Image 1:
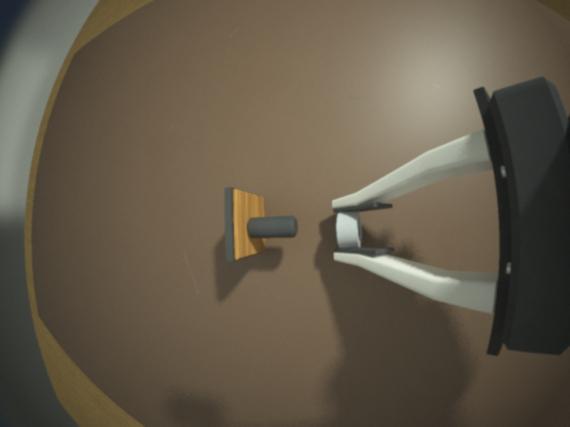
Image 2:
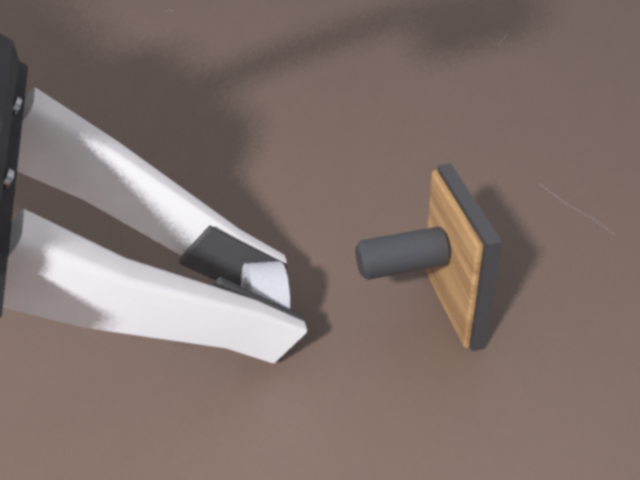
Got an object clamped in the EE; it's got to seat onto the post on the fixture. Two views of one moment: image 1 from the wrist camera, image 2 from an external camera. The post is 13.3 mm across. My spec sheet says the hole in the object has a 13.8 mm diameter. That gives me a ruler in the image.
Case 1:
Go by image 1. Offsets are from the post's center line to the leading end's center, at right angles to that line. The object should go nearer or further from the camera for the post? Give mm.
Nearer, 12.2 mm.

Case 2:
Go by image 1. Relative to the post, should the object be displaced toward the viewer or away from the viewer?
Toward the viewer

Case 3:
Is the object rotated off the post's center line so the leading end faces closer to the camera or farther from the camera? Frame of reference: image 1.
farther
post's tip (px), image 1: (295, 226)
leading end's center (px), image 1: (340, 230)
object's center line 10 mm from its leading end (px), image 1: (355, 229)
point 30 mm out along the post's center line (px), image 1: (346, 224)
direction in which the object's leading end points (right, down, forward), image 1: [-0.91, 0.06, 0.42]
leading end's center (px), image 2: (282, 295)
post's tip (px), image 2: (359, 261)
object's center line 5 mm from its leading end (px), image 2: (268, 296)
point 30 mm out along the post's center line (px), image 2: (268, 277)
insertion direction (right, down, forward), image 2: [0.97, -0.17, 0.15]
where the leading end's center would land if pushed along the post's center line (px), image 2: (356, 281)
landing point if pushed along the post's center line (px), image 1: (300, 231)

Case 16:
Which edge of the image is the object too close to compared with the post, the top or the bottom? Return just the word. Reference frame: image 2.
bottom

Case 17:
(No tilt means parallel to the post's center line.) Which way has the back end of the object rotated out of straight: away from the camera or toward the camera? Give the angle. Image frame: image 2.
Toward the camera, 7°

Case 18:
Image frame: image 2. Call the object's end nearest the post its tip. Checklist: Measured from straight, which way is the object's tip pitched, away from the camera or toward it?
The tip is pitched 7° away from the camera.
